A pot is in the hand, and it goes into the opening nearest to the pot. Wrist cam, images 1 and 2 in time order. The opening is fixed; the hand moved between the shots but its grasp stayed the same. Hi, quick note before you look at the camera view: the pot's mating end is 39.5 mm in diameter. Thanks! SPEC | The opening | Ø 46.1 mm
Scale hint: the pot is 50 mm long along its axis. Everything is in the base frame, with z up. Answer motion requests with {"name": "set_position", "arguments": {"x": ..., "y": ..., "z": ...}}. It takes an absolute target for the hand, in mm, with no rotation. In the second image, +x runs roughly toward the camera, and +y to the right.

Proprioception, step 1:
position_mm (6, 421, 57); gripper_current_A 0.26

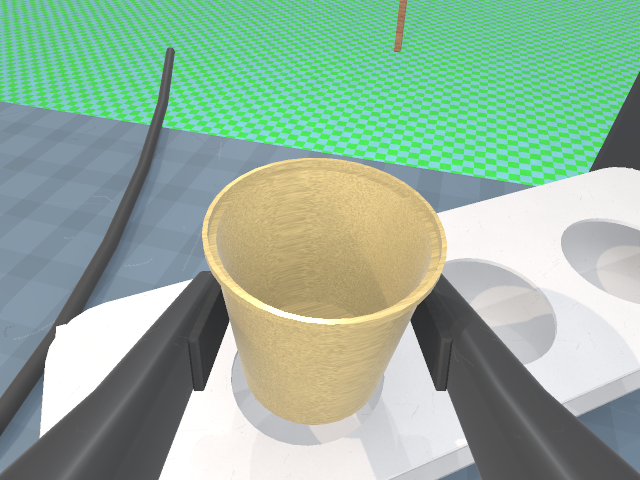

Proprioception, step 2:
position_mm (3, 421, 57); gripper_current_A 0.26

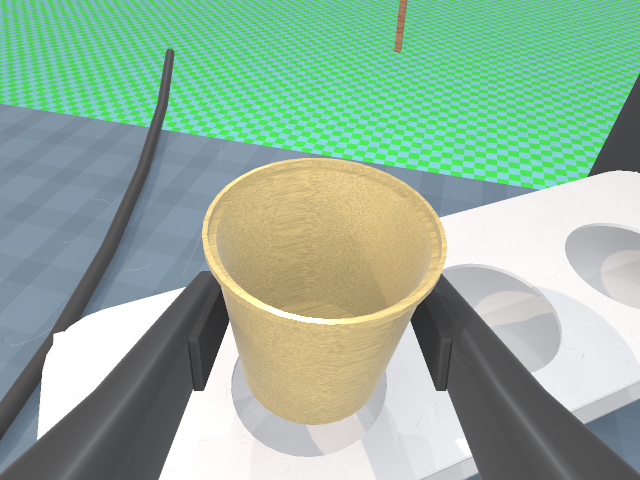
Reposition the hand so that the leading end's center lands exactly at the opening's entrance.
{"name": "set_position", "arguments": {"x": 4, "y": 420, "z": 47}}
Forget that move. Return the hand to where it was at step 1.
{"name": "set_position", "arguments": {"x": 6, "y": 421, "z": 57}}
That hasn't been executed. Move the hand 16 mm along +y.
{"name": "set_position", "arguments": {"x": 3, "y": 437, "z": 57}}
